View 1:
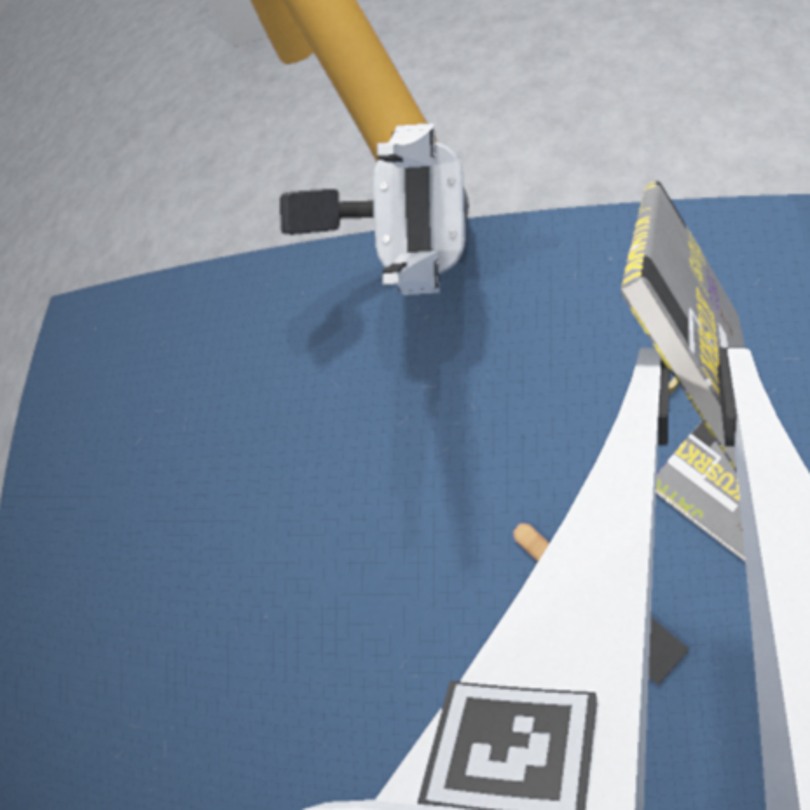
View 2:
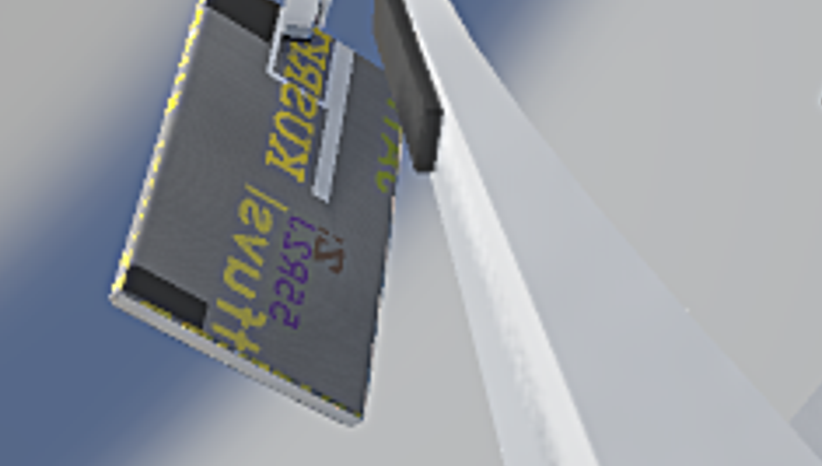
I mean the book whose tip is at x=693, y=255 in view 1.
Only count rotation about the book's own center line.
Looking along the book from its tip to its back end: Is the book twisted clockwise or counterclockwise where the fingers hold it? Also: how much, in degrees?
30 degrees clockwise
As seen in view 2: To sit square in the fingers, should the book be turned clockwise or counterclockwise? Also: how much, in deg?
30 degrees counterclockwise
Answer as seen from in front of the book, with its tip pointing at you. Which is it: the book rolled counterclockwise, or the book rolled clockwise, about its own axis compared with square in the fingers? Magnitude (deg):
30 degrees clockwise
